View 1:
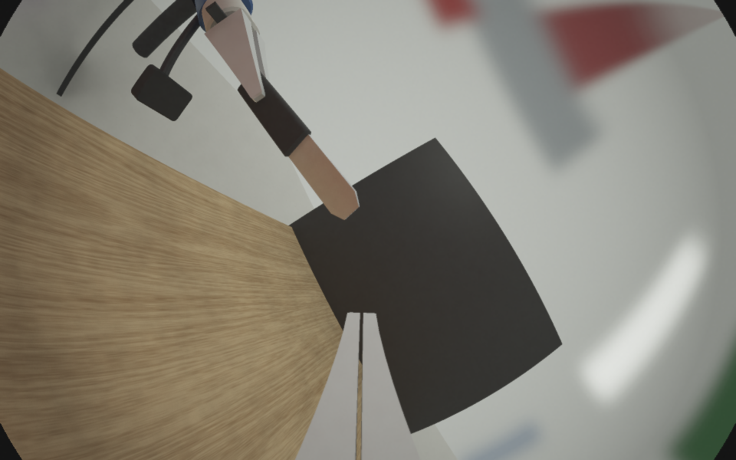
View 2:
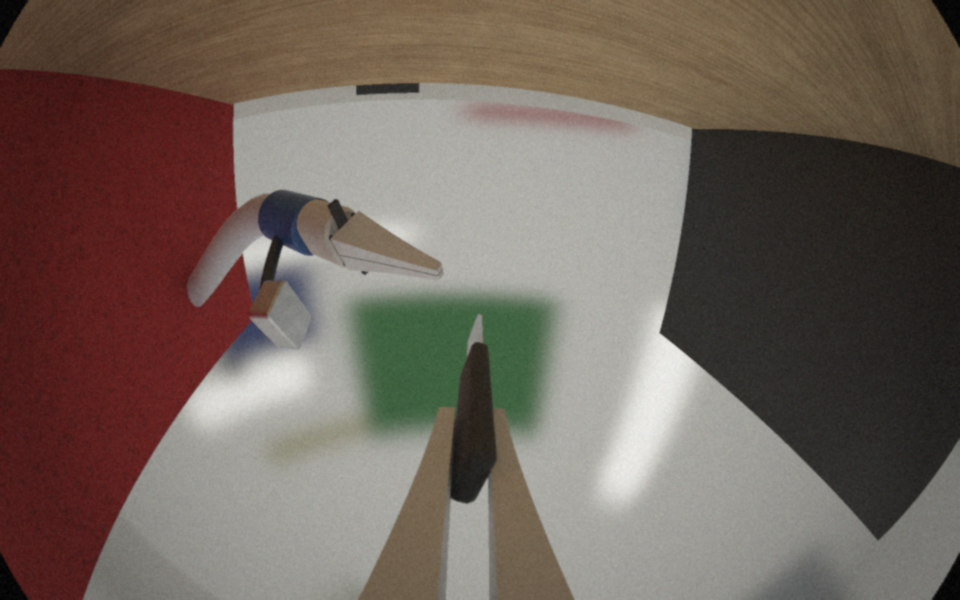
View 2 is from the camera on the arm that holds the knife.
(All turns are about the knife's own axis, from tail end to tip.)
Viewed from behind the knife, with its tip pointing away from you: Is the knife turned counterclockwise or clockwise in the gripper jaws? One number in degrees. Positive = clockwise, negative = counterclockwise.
18
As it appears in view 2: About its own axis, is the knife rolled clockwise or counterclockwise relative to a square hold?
Clockwise
